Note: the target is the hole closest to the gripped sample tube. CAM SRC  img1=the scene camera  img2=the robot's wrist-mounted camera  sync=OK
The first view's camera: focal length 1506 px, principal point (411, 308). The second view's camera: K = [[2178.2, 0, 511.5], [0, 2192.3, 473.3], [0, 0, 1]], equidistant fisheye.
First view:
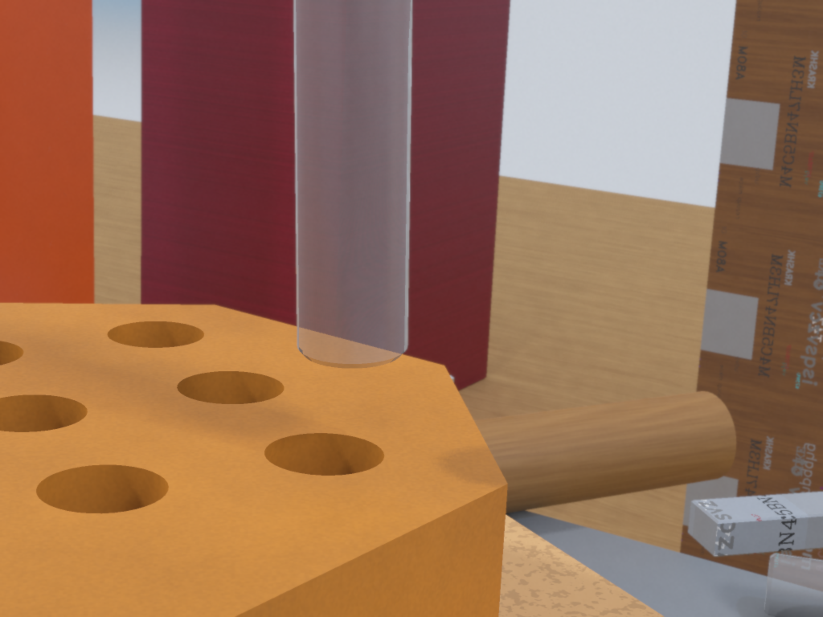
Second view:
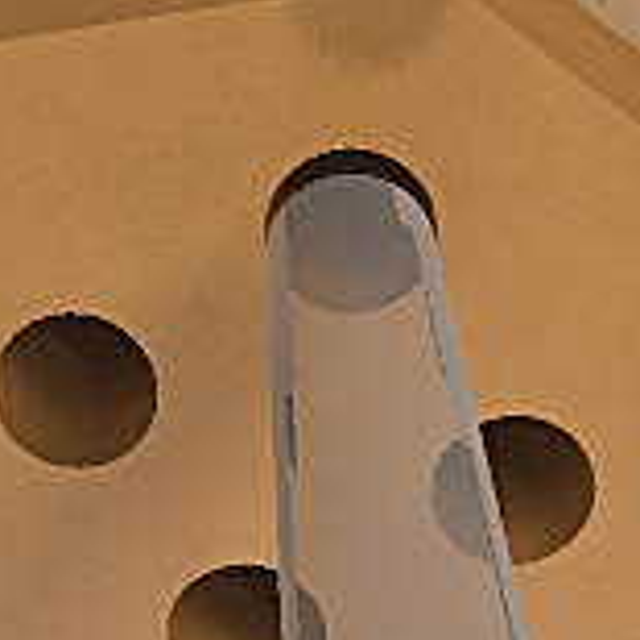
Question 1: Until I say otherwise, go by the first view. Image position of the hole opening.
(324, 453)
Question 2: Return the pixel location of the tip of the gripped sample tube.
(352, 351)
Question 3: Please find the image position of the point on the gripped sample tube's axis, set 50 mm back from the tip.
(353, 14)
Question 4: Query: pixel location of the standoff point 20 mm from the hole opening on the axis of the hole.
(328, 327)
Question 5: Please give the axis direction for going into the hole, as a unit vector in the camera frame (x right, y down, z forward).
[-0.05, 0.97, 0.26]
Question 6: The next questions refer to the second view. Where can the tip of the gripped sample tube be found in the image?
(350, 251)
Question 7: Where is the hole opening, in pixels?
(350, 231)
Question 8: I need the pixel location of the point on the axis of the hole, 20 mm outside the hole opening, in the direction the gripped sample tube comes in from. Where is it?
(350, 298)
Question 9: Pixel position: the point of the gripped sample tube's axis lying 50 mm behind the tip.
(382, 488)
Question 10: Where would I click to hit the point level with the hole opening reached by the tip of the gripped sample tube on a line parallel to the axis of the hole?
(350, 198)
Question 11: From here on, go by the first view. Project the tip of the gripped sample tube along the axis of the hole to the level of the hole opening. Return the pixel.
(348, 454)
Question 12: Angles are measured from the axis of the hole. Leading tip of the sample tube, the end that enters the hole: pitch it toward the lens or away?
Toward the lens
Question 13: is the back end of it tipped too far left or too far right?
left
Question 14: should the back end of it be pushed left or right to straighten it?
right
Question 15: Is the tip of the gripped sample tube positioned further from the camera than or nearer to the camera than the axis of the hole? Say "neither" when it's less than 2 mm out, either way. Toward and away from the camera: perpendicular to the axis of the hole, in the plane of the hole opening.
neither
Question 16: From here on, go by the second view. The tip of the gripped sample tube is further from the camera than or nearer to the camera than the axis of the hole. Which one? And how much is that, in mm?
Nearer, 3.6 mm
